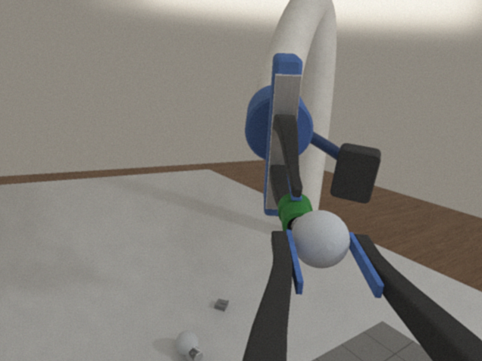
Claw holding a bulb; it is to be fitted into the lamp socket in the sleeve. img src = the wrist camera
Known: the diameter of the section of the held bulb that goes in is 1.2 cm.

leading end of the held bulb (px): [301, 227]
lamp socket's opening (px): [298, 226]
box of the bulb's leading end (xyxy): [291, 216, 311, 237]
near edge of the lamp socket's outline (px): [296, 217]
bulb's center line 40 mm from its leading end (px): [330, 245]
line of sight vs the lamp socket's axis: 33 deg
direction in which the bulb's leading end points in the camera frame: [-0.13, -0.06, 0.99]
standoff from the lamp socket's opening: 9 mm
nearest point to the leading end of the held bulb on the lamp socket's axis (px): [299, 235]
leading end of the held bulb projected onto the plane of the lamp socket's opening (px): [299, 218]
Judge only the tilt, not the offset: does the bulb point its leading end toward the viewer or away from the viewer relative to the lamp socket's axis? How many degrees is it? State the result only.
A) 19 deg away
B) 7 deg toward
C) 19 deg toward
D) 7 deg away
A
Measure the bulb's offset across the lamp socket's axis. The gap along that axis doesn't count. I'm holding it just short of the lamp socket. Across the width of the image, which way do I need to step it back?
To the left.
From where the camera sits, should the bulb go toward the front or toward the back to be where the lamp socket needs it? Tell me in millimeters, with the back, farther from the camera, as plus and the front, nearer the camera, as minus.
+5 mm
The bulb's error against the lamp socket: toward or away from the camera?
Toward
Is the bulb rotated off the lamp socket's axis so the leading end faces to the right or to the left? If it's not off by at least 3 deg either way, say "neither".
left
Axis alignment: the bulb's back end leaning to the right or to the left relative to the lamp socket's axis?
right
